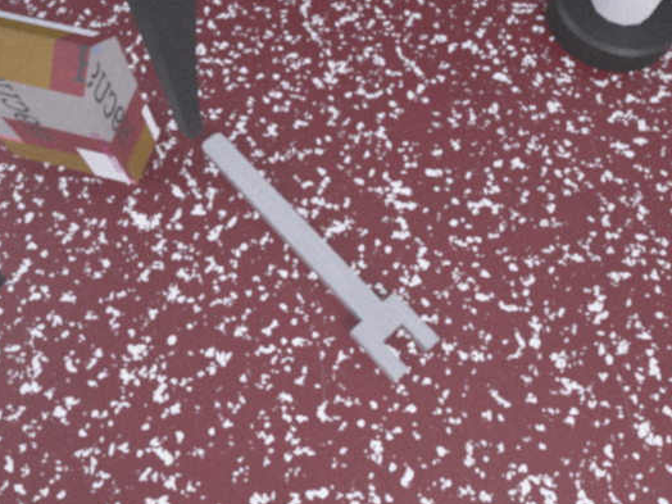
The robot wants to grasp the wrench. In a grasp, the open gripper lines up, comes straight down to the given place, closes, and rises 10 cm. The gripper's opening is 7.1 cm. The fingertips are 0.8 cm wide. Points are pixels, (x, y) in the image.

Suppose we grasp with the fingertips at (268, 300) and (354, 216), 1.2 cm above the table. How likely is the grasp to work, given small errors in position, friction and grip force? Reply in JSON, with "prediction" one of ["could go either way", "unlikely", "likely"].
{"prediction": "unlikely"}
